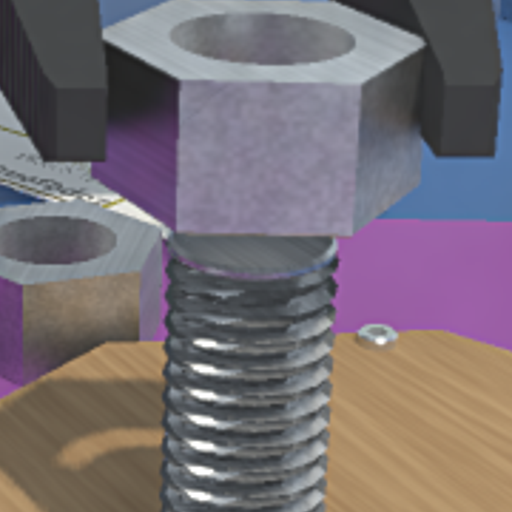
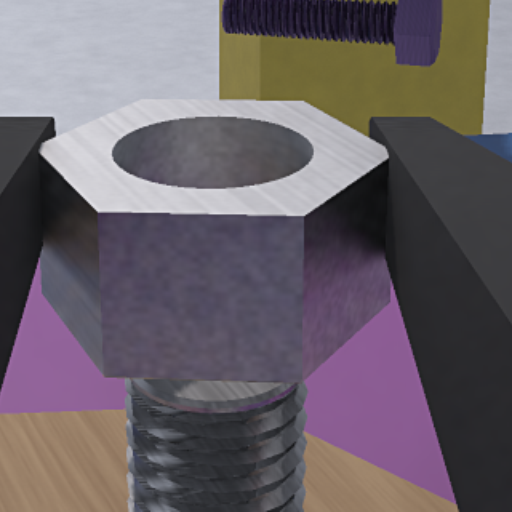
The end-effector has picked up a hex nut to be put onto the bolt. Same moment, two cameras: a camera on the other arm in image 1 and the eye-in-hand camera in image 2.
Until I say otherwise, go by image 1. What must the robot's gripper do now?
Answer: It's lined up and straight, so push it straight on.
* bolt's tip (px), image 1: x=253, y=236
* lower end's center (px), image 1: x=256, y=182
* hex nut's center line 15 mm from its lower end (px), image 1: x=261, y=55
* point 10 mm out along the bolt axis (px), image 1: x=256, y=153
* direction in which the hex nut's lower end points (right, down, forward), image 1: [-0.04, 0.95, 0.32]
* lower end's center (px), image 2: x=214, y=300
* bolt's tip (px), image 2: x=215, y=353
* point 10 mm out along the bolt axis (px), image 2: x=215, y=269
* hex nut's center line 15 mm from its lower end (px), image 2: x=212, y=167
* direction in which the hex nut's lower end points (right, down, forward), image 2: [0.01, 0.96, 0.28]
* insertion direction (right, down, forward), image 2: [0.01, 0.96, 0.28]
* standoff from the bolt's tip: 0.0064 m
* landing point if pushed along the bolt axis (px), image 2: x=214, y=354
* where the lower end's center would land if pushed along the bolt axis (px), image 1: x=254, y=236
